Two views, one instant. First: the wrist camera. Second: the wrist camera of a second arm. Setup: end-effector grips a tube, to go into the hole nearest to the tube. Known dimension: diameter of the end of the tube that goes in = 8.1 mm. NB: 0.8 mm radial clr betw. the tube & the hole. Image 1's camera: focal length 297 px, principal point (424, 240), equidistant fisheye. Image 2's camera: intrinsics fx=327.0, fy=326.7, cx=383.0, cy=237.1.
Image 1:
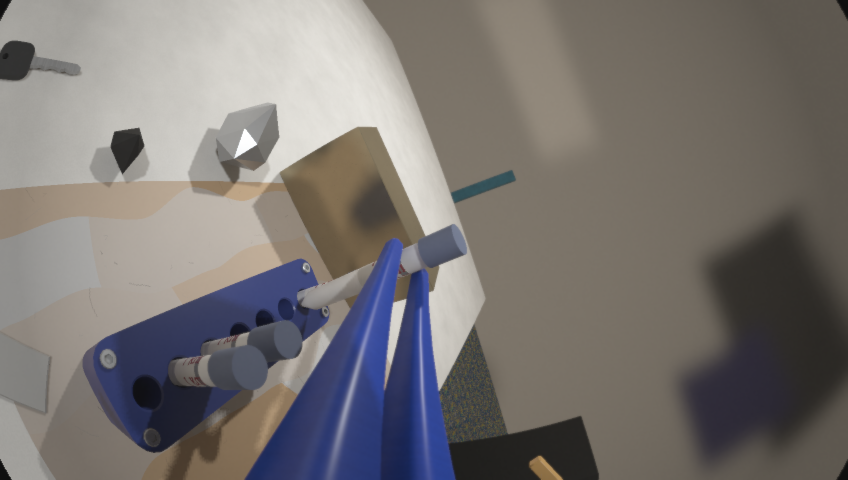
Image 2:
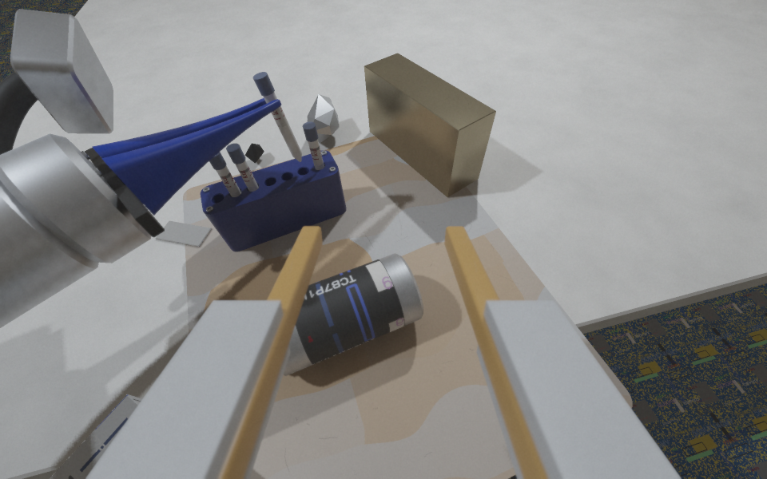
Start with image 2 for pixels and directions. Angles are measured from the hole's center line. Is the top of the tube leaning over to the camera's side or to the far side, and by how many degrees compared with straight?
To the far side, 4 degrees.
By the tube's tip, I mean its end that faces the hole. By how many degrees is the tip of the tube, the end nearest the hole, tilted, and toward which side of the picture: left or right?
7° to the right
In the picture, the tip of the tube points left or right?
right
